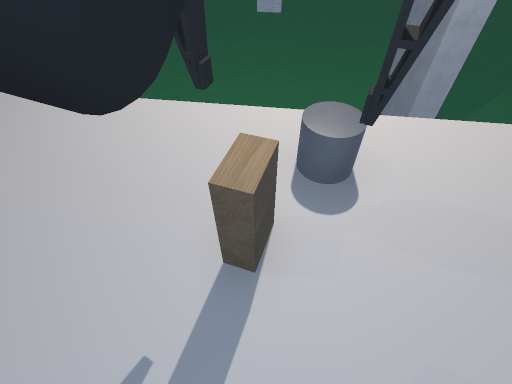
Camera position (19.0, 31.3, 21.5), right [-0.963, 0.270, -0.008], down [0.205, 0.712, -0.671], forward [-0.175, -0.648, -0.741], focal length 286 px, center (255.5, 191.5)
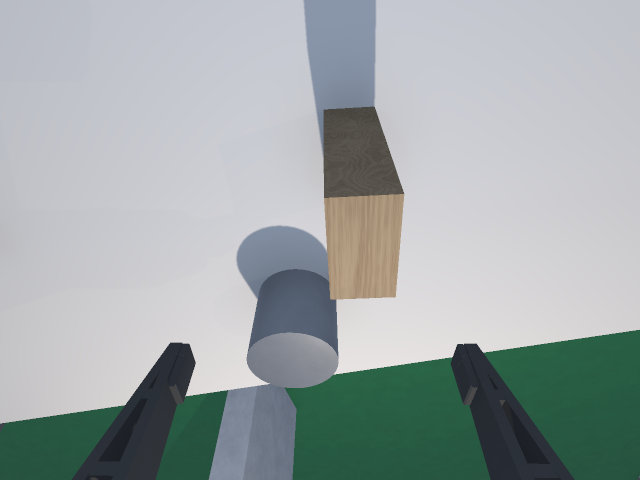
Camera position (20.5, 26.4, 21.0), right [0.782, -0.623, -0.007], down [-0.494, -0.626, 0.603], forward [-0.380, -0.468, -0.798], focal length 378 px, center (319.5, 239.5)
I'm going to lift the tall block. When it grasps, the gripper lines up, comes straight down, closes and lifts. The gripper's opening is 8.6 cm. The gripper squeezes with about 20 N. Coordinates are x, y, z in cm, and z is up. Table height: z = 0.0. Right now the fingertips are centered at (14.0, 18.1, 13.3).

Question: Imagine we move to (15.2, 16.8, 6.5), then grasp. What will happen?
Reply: It's held firmly, and lifts cleanly.

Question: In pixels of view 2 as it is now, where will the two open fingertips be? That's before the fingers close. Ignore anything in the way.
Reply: (269, 237) and (449, 237)

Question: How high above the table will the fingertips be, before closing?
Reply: 6.5 cm

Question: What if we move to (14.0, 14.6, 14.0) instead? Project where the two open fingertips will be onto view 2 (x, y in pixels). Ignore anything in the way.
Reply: (263, 417) and (503, 418)
